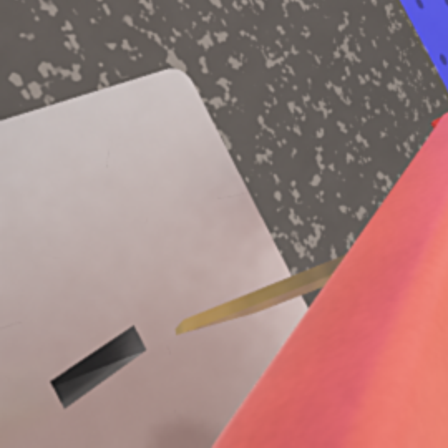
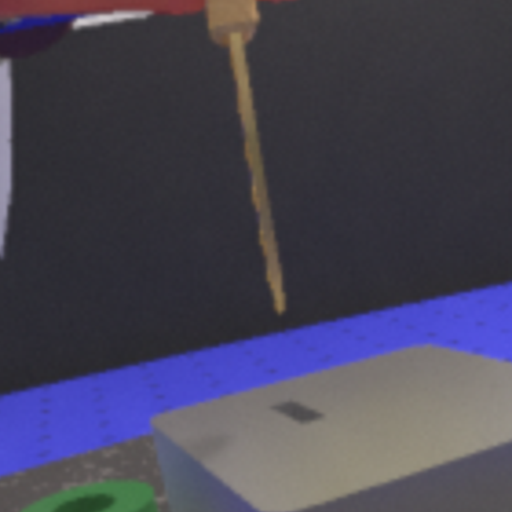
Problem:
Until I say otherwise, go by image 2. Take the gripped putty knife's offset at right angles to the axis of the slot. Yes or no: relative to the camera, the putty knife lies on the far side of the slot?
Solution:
No
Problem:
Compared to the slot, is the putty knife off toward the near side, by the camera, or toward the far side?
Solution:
Toward the near side, 1.8 mm.
